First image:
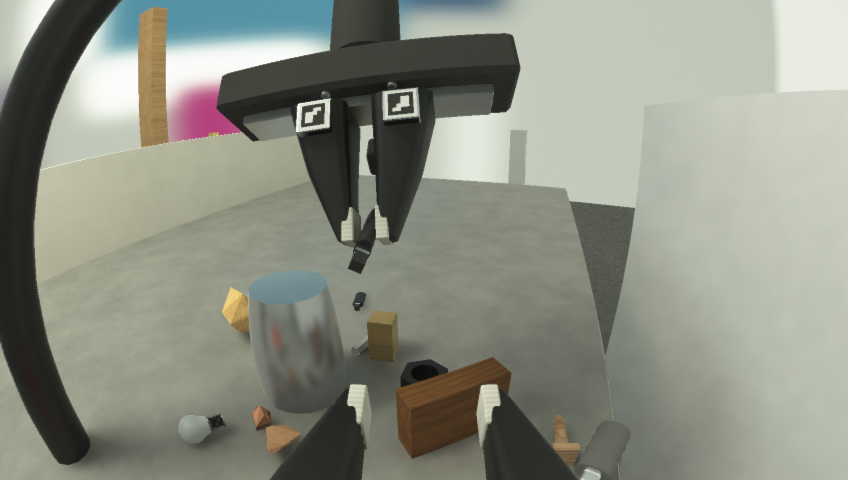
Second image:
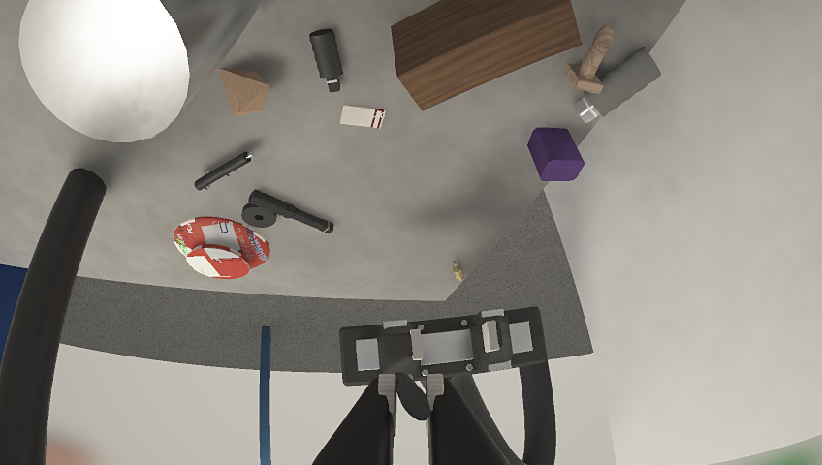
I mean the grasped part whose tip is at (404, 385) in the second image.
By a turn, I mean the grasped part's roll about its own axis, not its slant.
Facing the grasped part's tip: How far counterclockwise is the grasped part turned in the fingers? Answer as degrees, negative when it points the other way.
-30
